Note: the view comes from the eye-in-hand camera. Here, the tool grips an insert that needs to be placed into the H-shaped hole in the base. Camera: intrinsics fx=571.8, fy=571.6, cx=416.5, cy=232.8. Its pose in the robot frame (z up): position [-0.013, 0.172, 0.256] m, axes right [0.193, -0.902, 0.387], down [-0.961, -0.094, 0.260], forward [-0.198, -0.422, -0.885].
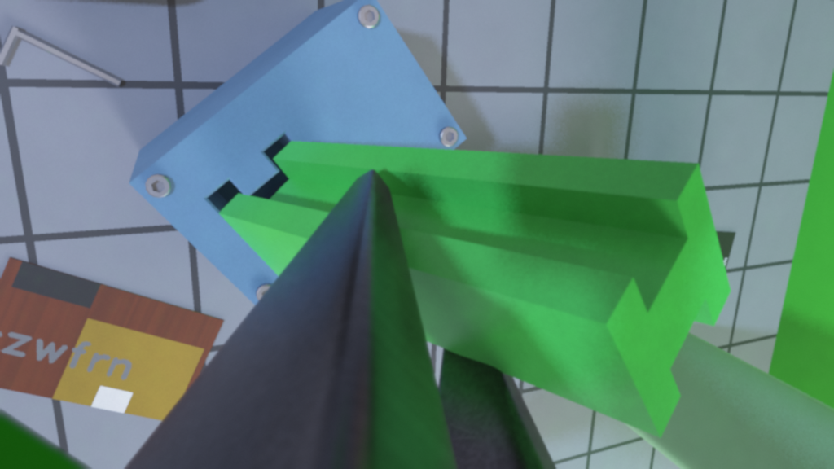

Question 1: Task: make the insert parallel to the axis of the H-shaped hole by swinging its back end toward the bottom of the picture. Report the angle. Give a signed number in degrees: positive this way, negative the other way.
4
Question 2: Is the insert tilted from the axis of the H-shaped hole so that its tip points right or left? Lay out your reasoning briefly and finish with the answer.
Tip at [287, 212]
50 mm back along its center line: [394, 238]
If it were straight, that would be at [329, 264]
The difference has a component of 69.9 px right
At about 4.21 px/mm, that's 69.9 / 4.21 = 16.6 mm
Its back end leans asin(16.6 / 50) = 19° that way, so its tip points left
=> Left
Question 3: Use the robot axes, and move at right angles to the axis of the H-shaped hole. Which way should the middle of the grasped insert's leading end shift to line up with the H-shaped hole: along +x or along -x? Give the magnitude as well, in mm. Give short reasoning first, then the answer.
Move right ≈ 0.0 mm, along [0.21, -0.98, 0.00]
Move toward the bottom of the picture ≈ -0.1 mm, along [-0.98, -0.21, 0.00]
x: 0.0 × 0.21 + -0.1 × -0.98 = 0.1 mm
=> +x, 0.1 mm
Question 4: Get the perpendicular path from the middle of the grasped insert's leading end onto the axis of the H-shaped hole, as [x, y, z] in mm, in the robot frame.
[0.1, 0.0, 0.0]
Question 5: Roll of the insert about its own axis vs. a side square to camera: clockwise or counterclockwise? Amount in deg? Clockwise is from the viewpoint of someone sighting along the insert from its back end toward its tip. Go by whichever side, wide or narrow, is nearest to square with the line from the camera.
Clockwise, 33°
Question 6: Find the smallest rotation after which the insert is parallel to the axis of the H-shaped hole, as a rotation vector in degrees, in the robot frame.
[-18, -8, 0]
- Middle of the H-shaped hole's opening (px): [279, 202]
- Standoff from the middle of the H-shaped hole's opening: 14.0 mm
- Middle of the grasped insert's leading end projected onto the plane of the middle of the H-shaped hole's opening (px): [279, 202]
